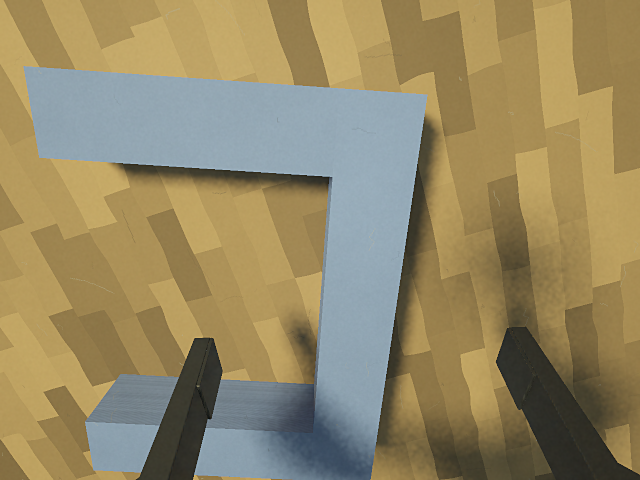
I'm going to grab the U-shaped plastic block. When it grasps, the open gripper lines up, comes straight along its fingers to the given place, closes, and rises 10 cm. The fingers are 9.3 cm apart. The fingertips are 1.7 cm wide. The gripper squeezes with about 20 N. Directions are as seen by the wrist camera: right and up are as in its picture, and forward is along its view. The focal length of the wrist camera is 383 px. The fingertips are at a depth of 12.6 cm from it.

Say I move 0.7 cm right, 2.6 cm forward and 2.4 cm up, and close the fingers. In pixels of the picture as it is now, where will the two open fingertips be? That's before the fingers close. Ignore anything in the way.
(253, 276) and (487, 267)

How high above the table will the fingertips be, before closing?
2.2 cm

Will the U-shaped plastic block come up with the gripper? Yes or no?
Yes
